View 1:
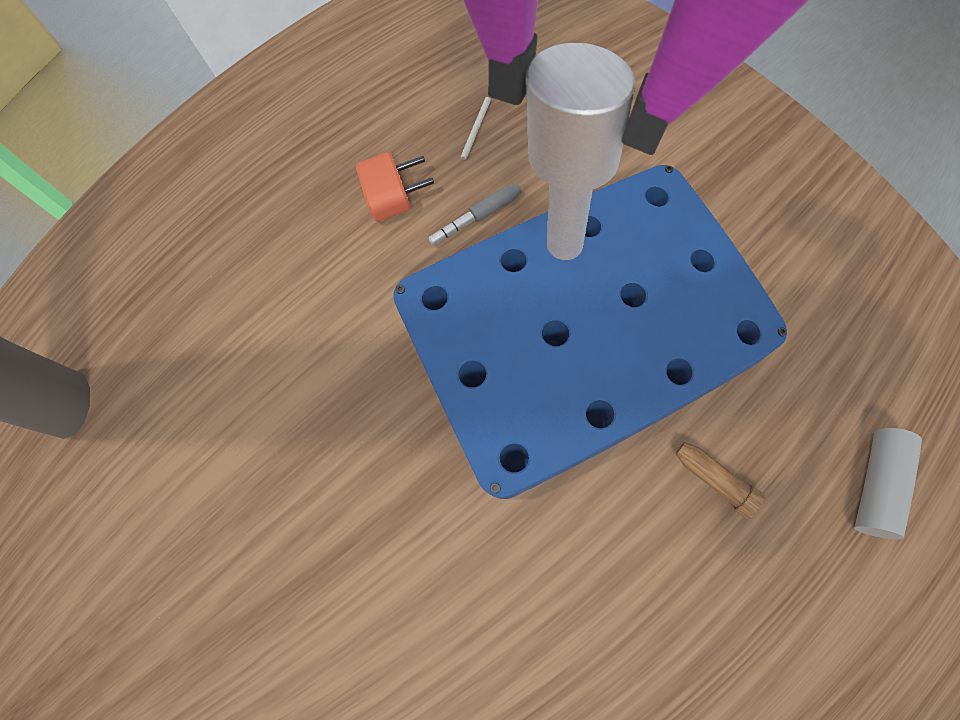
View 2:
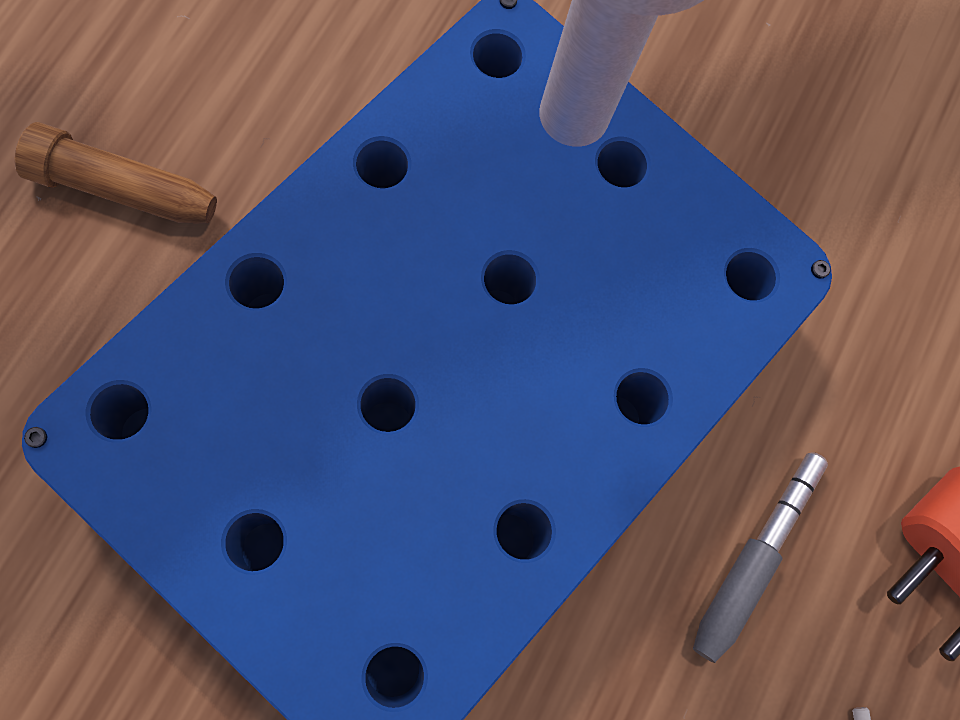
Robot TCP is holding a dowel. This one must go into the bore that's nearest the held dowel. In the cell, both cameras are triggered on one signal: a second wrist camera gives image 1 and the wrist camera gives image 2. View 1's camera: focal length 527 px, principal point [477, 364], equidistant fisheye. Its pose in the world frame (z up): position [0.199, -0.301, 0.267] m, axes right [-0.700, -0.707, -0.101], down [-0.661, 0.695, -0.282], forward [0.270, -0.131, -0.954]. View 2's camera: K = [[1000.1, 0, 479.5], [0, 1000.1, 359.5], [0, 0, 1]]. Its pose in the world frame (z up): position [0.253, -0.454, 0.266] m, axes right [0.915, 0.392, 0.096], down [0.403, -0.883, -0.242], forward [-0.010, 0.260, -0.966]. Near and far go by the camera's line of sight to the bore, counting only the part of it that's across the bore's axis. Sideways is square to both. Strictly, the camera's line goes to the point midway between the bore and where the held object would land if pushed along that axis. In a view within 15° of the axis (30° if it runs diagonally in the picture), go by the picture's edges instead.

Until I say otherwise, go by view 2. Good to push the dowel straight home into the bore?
Yes. It's lined up and straight, so guide it straight in.
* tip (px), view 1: [564, 244]
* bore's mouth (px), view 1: [555, 332]
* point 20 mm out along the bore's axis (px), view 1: [557, 316]
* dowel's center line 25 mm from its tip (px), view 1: [569, 200]
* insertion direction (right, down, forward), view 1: [0.10, 0.28, 0.95]
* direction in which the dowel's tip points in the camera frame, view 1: [0.09, 0.28, 0.96]
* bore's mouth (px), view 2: [510, 278]
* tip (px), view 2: [574, 114]
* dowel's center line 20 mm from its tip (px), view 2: [599, 48]
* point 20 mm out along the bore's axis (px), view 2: [521, 249]
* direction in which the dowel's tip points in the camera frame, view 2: [-0.09, 0.24, 0.97]
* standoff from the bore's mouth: 84 mm
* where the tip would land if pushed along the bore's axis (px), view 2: [510, 277]
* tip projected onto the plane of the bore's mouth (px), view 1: [555, 332]
